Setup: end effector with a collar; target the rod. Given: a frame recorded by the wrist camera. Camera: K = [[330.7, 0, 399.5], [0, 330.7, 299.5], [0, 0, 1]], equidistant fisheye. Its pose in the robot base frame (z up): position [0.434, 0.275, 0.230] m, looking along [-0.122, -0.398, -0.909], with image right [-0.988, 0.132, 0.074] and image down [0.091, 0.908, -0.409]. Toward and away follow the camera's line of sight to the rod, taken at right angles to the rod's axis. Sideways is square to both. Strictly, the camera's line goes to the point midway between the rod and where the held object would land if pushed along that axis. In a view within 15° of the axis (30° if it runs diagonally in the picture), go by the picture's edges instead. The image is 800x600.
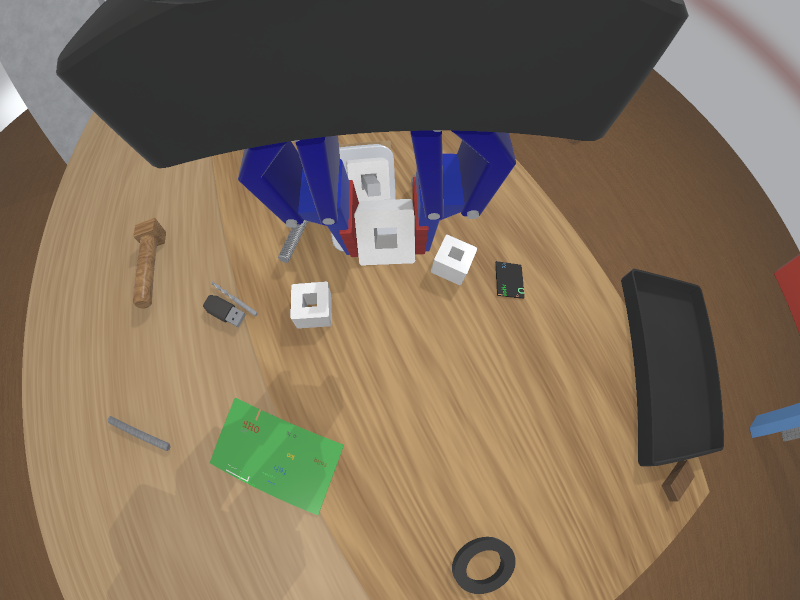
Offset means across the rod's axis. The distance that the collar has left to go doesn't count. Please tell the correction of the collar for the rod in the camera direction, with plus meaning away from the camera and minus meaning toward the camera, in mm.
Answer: -13.4 mm
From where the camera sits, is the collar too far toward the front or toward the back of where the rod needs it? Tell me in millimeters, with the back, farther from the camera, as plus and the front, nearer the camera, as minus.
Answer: +13.4 mm
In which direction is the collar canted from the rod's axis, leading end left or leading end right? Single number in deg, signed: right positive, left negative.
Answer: +10
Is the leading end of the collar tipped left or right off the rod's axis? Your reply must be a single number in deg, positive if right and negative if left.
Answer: +10
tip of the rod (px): [374, 189]
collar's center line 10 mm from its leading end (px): [386, 231]
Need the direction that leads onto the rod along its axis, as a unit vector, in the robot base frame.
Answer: [0.04, -0.82, -0.58]
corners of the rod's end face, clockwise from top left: [367, 184], [380, 183], [380, 195], [368, 196]
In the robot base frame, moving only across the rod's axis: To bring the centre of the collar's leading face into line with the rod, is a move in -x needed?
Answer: no
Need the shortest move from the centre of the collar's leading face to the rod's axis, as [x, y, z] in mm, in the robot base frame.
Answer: [3.0, -7.7, 11.1]
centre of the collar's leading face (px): [386, 224]
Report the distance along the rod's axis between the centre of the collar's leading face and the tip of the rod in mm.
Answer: Hard to tell when looking along the axis: probably 20 to 41 mm. A look from the side would settle it.
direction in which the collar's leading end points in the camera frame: [-0.01, -0.53, 0.85]
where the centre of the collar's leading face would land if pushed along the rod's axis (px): [380, 211]
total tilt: 10 deg
